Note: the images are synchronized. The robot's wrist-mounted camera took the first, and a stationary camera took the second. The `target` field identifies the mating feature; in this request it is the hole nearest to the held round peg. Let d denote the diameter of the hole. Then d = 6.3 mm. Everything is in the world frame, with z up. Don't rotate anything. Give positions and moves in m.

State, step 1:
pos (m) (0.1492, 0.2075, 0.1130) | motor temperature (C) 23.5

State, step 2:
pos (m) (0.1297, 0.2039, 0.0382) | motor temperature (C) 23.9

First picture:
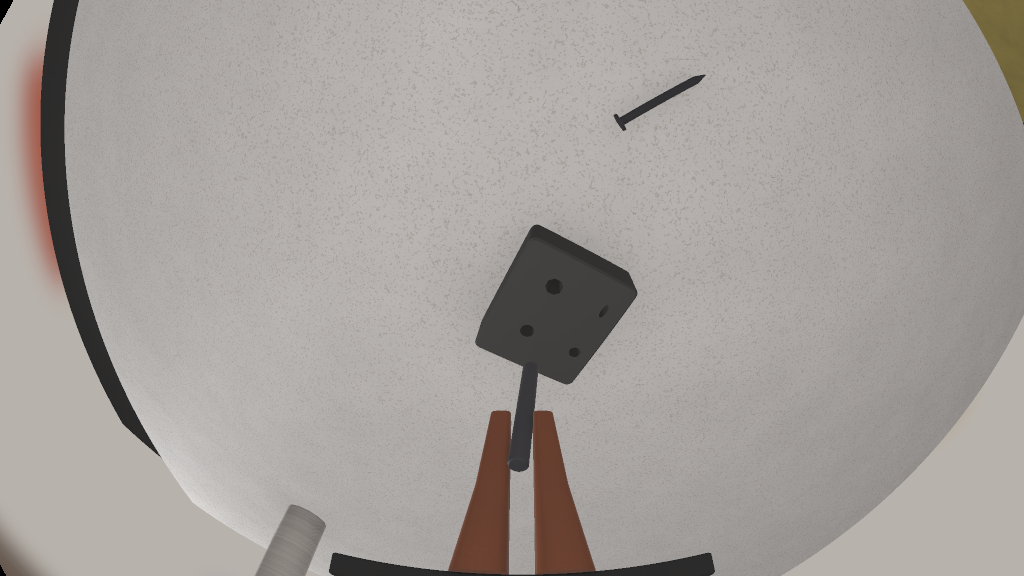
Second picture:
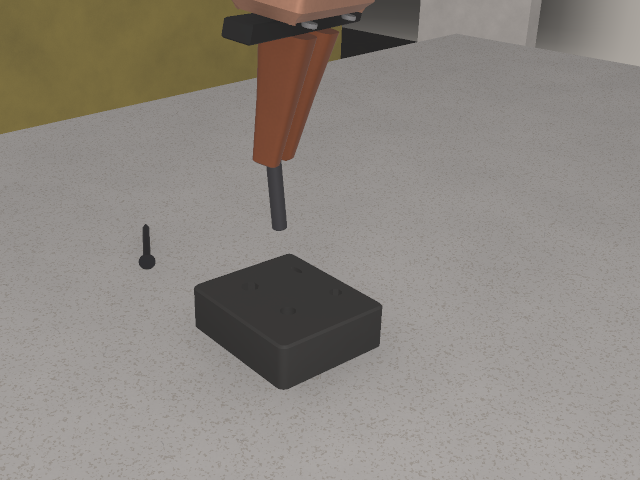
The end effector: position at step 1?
(0.1492, 0.2075, 0.1130)

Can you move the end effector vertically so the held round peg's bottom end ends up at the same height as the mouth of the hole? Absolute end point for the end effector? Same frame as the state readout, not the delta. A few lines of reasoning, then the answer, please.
Now at (0.1297, 0.2039, 0.0382)
Move by (0.0000, 0.0000, -0.0321)
x: 0.1297 + 0.0000 = 0.1297
y: 0.2039 + 0.0000 = 0.2039
z: 0.0382 - 0.0321 = 0.0061
=> (0.1297, 0.2039, 0.0061)
